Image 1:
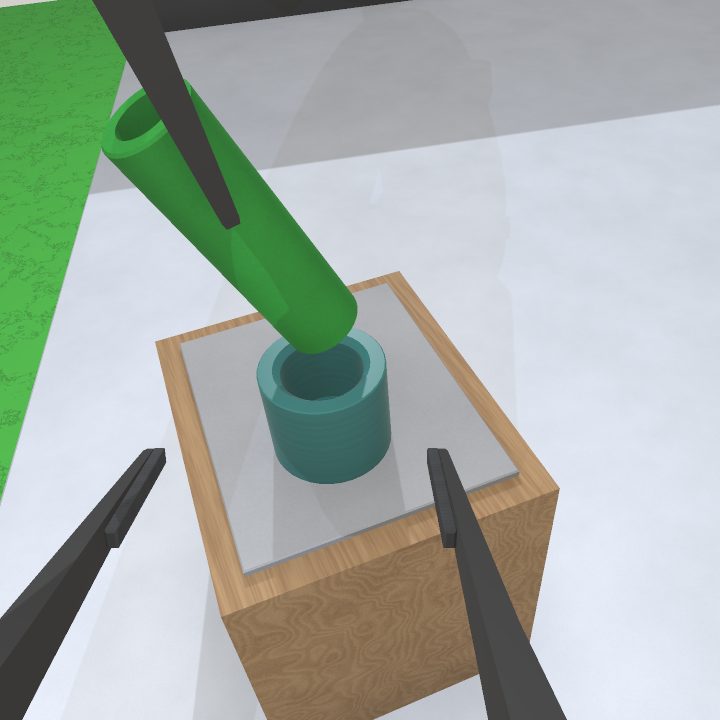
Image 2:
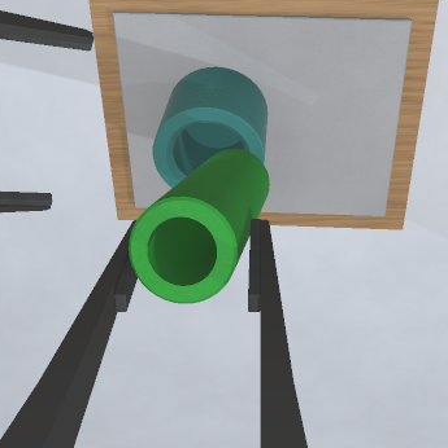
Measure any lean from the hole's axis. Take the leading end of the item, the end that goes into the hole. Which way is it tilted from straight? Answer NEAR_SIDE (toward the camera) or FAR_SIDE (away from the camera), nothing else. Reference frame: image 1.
FAR_SIDE

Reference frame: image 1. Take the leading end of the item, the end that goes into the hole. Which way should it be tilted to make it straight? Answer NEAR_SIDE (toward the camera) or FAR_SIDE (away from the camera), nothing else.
NEAR_SIDE

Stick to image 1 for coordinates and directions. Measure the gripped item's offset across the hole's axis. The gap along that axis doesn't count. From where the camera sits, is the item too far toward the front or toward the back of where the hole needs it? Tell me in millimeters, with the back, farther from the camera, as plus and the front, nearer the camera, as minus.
+10.2 mm

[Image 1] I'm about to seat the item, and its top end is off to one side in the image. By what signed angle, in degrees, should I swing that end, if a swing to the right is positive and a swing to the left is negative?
23°

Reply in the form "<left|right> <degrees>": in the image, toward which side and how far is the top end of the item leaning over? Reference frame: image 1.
left 23

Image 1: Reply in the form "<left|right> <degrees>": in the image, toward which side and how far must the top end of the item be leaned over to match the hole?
right 23

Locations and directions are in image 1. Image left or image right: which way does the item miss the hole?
Image right
